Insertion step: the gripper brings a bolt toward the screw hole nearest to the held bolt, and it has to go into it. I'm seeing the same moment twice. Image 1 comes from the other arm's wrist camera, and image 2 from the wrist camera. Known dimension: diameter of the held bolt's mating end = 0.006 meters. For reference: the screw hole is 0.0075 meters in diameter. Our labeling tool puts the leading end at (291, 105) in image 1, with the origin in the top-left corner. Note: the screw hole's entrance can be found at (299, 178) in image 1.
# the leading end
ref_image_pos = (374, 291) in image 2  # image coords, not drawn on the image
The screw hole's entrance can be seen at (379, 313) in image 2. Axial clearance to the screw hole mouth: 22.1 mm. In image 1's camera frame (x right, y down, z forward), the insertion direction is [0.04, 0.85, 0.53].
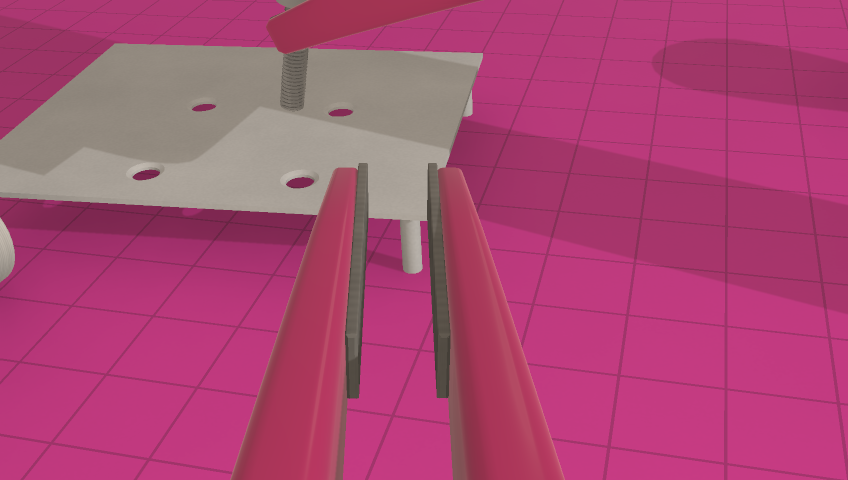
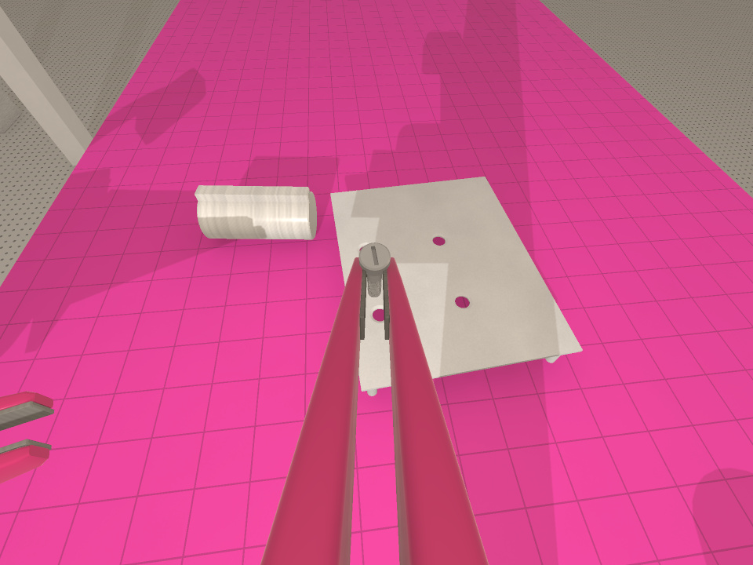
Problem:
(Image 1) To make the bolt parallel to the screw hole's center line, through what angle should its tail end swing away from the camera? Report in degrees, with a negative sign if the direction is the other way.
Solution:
5

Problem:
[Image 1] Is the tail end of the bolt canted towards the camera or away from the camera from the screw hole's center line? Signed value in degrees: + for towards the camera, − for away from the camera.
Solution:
5

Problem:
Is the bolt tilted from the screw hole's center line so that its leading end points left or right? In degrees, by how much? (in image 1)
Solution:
left, 10 deg

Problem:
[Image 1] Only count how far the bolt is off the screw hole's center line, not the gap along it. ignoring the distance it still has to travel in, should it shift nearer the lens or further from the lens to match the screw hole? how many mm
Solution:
further from the lens, 3 mm
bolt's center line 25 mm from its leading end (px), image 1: (299, 10)
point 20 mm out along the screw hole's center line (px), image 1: (290, 108)
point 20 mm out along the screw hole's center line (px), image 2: (380, 290)
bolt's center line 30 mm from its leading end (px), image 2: (374, 259)
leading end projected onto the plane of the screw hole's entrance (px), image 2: (374, 317)
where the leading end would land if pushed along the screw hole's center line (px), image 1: (301, 184)

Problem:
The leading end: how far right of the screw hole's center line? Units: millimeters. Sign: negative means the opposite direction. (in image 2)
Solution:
-3
